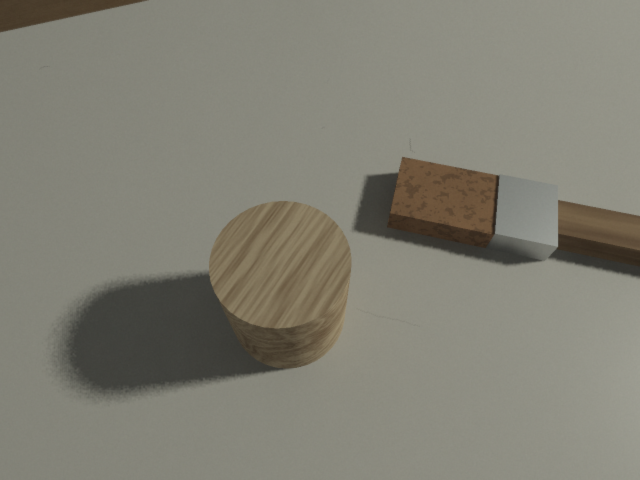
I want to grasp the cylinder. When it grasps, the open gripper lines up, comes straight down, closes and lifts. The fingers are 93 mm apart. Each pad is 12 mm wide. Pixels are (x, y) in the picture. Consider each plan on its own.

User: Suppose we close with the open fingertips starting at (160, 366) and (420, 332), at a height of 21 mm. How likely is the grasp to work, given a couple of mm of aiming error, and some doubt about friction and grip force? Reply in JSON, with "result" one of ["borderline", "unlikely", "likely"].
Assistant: {"result": "unlikely"}

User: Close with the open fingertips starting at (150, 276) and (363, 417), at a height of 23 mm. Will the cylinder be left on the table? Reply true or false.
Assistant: true

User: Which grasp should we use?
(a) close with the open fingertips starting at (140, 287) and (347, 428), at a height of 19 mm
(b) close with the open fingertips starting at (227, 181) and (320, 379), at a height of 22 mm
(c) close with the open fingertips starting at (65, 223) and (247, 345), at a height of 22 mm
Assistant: (b)
